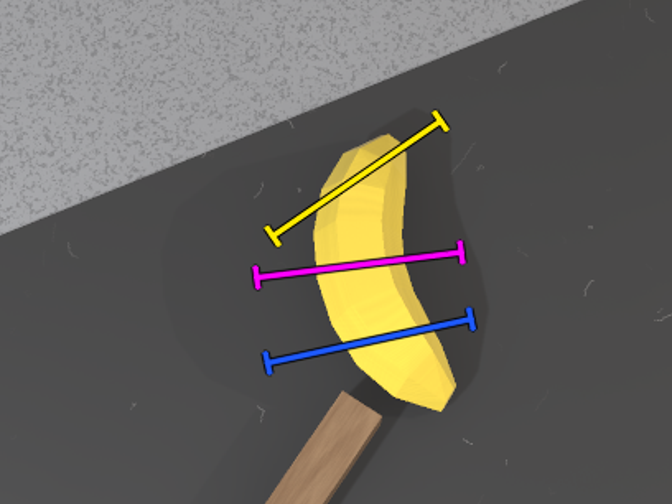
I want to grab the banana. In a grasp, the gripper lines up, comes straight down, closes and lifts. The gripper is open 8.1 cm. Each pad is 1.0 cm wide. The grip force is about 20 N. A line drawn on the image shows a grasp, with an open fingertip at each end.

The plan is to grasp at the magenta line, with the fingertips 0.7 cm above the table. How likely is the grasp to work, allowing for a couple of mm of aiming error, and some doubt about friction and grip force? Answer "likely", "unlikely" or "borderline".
likely
